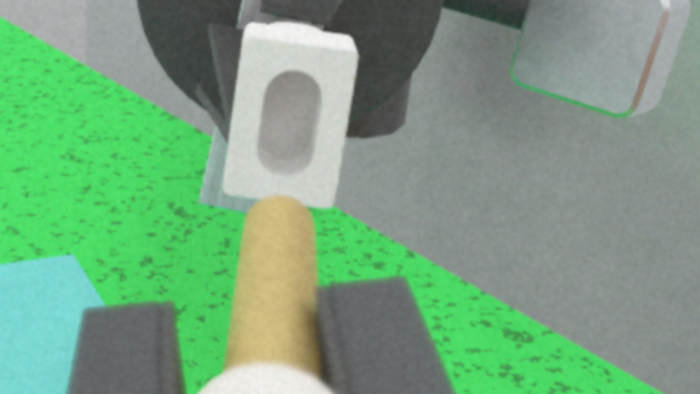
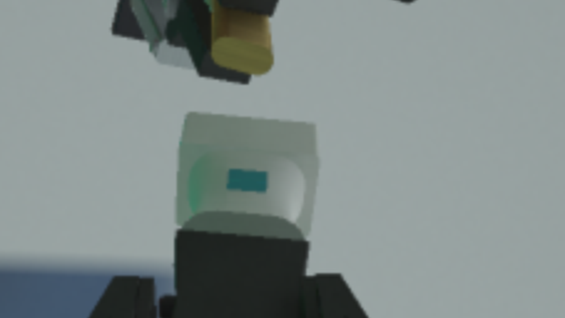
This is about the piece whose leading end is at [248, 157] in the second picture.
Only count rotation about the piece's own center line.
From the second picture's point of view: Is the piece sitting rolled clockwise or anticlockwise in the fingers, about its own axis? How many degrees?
Clockwise, 5°
